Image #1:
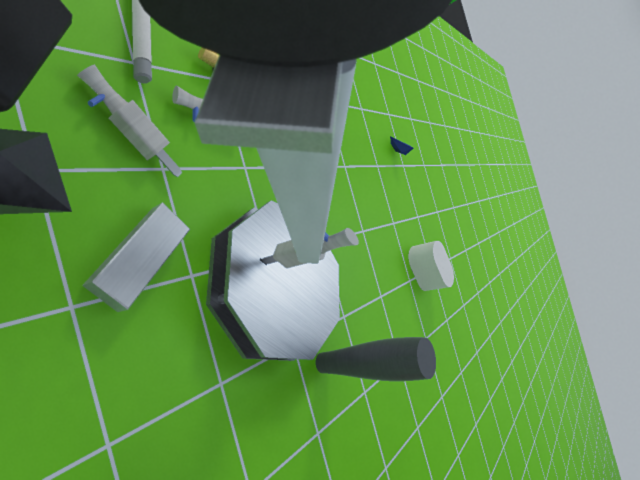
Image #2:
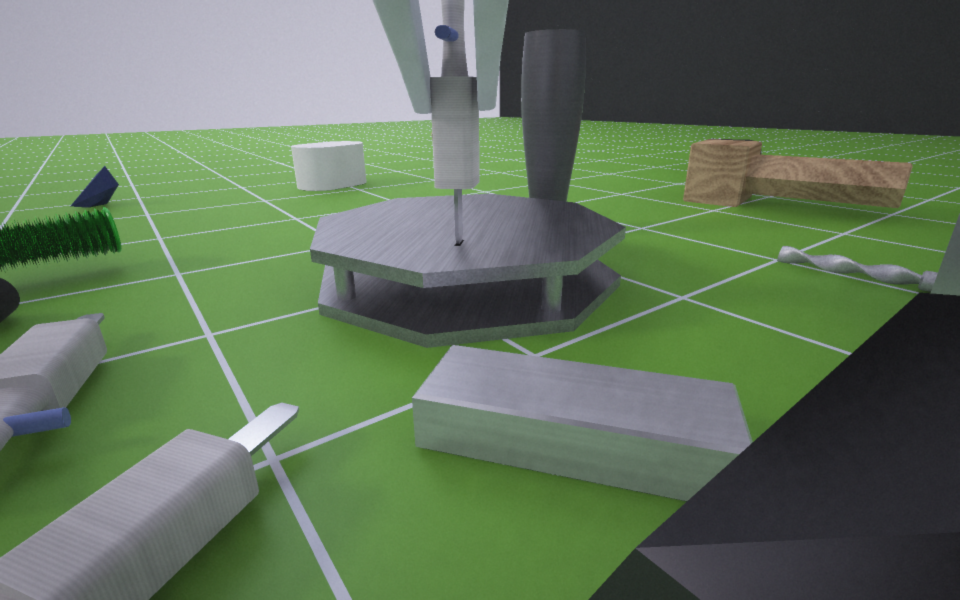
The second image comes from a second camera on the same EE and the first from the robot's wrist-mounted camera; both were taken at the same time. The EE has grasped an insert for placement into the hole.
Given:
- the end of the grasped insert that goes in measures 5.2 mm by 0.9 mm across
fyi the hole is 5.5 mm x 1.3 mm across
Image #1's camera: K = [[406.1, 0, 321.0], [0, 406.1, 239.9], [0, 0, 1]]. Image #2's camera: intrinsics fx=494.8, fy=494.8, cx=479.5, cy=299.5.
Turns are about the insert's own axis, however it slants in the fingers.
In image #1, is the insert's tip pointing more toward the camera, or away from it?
away
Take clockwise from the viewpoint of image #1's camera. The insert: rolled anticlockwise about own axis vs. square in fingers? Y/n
no
